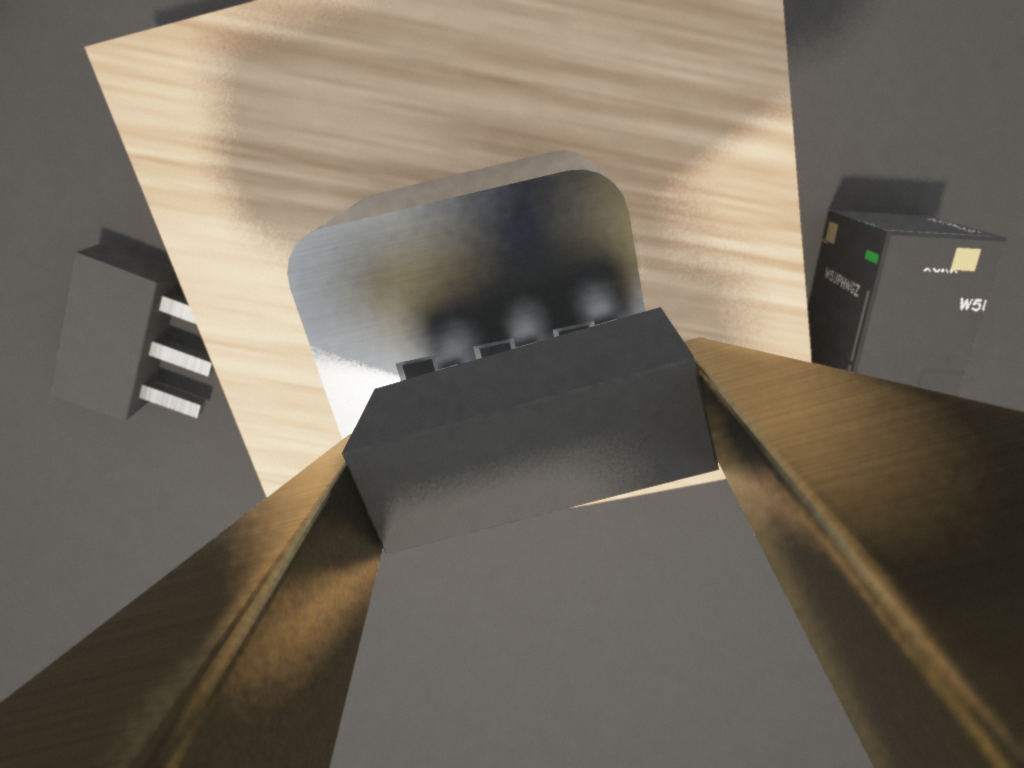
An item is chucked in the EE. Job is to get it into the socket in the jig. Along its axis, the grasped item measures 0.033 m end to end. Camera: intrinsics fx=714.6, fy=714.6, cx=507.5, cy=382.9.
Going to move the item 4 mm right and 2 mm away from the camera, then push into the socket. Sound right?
No. That move goes the wrong way. Roll the item 4° clockwise, as seen from its back end. Move the item 4 mm left and 2 mm away from the camera. Then push it straight in.

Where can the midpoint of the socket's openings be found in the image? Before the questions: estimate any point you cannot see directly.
(497, 361)

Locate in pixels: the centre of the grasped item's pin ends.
(527, 356)

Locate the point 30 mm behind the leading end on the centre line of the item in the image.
(530, 450)

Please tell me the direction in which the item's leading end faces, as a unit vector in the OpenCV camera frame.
[0.02, -0.37, 0.93]

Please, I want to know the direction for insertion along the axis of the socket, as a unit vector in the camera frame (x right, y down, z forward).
[0.02, -0.37, 0.93]

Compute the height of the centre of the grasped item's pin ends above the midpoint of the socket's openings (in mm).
2 mm

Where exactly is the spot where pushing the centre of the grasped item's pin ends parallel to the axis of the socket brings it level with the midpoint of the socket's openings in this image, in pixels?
(527, 352)

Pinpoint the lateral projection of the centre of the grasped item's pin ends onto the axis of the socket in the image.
(497, 365)
